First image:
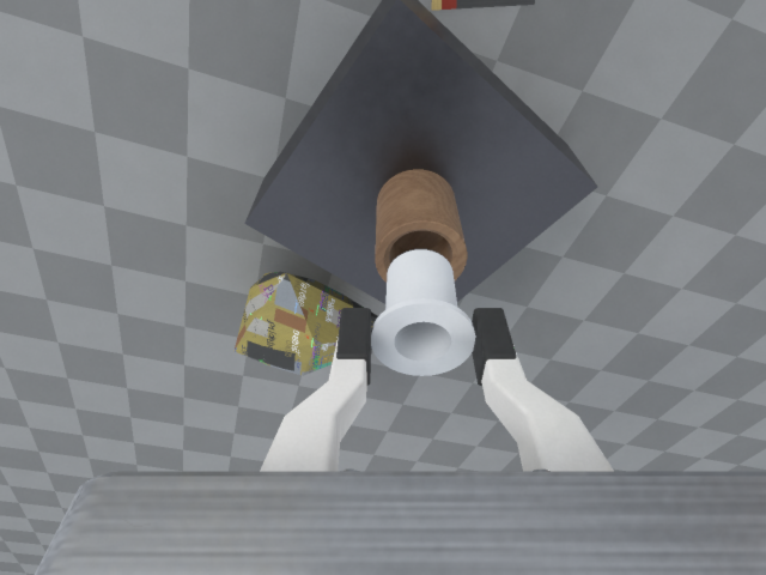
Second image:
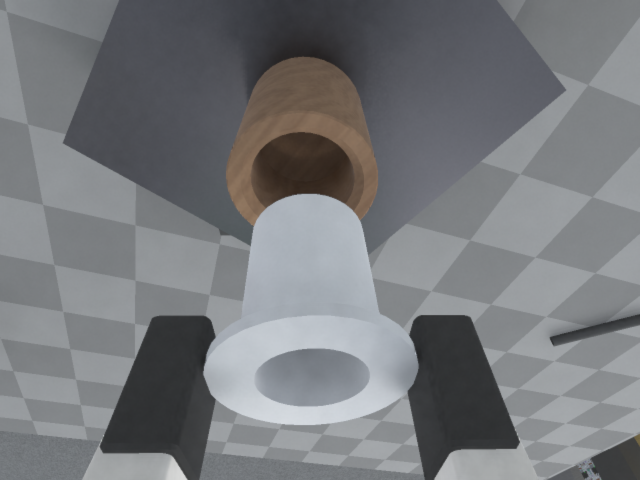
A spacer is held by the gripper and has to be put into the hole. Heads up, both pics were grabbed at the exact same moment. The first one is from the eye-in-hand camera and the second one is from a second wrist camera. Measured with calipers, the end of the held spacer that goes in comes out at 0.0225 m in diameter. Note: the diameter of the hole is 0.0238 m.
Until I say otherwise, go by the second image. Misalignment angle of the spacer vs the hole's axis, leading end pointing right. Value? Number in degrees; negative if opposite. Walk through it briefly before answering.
Leading end at [308, 239]
30 mm back along its center line: [312, 376]
If it were straight, that would be at [305, 374]
The difference has a component of 6.7 px right
At about 6.96 px/mm, that's 6.7 / 6.96 = 1.0 mm
Its rear end leans asin(1.0 / 30) = 2° that way, so its leading end points left
=> -2
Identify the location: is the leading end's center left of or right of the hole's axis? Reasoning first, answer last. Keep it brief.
Leading end at [308, 239], hole at [302, 185]
Gap along the axis ≈ 14.1 mm
Pushed straight in, it lands at [308, 200]
Its miss has a component of 6.7 px right
Scale that way ≈ 4.37 px/mm
Offset = 6.7 / 4.37 = 1.5 mm
=> Right
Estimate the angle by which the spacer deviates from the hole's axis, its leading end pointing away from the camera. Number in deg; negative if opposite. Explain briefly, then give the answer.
If it were straight, the spacer would be seen about 40° from end-on
It's seen about 41° from end-on
Its rear end leans 41 - 40 = 1° away from the camera, so its leading end points toward the camera
=> -1
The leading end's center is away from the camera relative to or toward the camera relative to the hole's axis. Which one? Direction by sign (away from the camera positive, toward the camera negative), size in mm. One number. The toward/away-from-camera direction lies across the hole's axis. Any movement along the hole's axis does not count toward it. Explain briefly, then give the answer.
The second image: leading end at [308, 239], hole at [302, 185]
The first image: leading end at [420, 276], hole at [421, 260]
Let g be the gap along the axis, d the offset away from the second image's camera, and s the offset to the right in the second image
s ≈ 1.5 mm
In the second image it looks 10.7 mm out along the axis: 0.53 g + 0.85 d - 0.01 s = 10.7
In the first image it looks 5.5 mm out along the axis: 0.61 g - 0.78 d - 0.13 s = 5.5
Solving: g = 14.2 mm, d = 3.8 mm
=> 3.8
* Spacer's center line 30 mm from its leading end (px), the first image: [422, 341]
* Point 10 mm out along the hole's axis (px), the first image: [422, 277]
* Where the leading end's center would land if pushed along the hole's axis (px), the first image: [417, 251]
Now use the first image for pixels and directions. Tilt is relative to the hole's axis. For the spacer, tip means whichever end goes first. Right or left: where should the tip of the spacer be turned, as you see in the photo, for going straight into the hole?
left
